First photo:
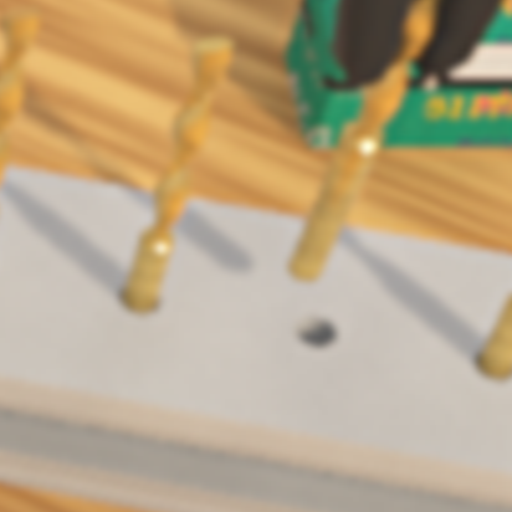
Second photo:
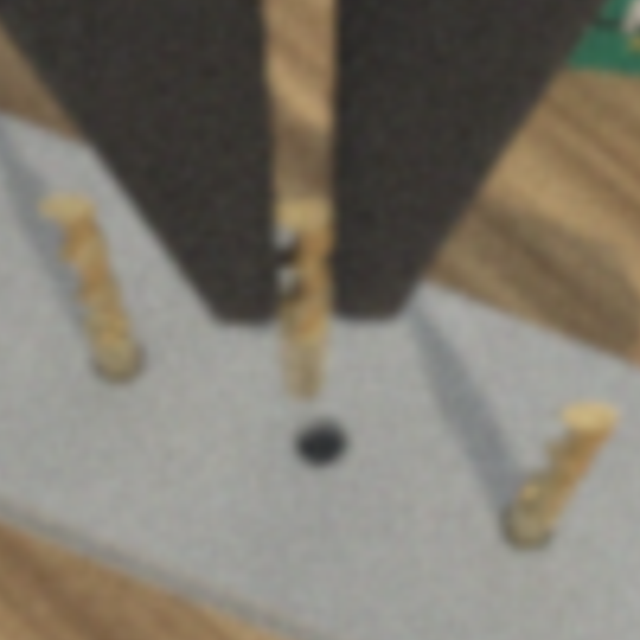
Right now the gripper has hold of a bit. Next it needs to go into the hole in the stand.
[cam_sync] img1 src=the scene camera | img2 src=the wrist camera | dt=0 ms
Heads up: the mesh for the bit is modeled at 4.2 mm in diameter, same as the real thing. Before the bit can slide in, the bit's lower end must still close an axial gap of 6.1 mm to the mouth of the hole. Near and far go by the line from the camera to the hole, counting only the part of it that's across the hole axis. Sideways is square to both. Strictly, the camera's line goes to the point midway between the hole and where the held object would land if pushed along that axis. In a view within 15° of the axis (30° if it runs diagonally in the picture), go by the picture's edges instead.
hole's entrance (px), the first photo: (315, 331)
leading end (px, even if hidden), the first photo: (303, 271)
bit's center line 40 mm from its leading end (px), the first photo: (408, 30)
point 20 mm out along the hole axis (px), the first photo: (360, 212)
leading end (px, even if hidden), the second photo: (303, 379)
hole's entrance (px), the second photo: (321, 441)
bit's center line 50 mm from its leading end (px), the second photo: (305, 229)
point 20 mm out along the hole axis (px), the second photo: (322, 383)
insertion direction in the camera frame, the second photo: [-0.01, 0.23, 0.97]
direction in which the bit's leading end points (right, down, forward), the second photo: [-0.01, 0.16, 0.99]
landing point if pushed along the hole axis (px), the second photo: (303, 396)
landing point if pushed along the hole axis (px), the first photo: (291, 306)
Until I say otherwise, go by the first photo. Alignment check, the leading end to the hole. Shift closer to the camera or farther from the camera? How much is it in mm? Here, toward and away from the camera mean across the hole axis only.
closer, 2.8 mm
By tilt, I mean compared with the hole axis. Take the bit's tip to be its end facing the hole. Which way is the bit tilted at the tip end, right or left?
Left
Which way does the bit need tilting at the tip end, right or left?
Right
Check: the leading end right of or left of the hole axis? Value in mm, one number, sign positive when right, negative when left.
-3.6
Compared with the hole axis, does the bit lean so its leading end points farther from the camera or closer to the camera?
farther
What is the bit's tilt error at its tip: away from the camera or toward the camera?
The tip is off by 4° away from the camera.
